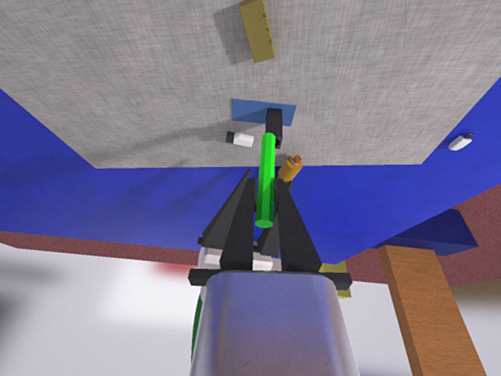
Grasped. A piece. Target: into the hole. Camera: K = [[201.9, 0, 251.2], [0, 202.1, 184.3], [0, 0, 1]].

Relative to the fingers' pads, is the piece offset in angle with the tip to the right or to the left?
right
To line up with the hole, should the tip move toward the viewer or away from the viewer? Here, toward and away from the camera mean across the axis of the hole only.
away
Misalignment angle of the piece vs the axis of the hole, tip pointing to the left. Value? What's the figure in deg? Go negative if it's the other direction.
0
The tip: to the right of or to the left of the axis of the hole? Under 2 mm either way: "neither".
left
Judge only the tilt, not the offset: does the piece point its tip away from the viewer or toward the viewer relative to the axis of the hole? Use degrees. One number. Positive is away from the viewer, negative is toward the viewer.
3
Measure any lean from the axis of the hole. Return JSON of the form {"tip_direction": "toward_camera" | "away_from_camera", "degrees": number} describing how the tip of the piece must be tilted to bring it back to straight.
{"tip_direction": "toward_camera", "degrees": 3}
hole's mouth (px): (273, 142)
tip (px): (268, 138)
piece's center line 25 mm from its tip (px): (267, 155)
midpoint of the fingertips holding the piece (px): (265, 183)
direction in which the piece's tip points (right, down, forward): [0.08, -0.80, 0.60]
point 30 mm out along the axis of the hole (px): (272, 164)
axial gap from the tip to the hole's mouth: 2.3 mm
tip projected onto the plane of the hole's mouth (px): (268, 136)
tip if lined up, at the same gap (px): (273, 144)
